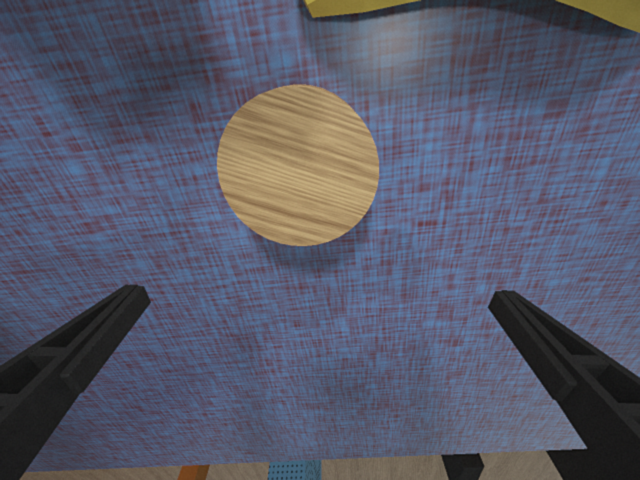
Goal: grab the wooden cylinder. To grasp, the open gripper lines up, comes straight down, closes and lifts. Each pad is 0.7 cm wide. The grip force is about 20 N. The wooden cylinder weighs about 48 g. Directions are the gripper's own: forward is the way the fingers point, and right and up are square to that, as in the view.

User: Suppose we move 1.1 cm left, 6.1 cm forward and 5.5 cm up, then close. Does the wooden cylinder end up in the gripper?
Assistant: No.

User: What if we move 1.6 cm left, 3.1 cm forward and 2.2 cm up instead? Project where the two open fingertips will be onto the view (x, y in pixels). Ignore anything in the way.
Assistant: [133, 187] and [422, 192]

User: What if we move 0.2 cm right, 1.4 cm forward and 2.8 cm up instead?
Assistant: [151, 189] and [504, 195]

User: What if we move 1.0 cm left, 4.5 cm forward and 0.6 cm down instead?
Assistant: [183, 235] and [412, 239]
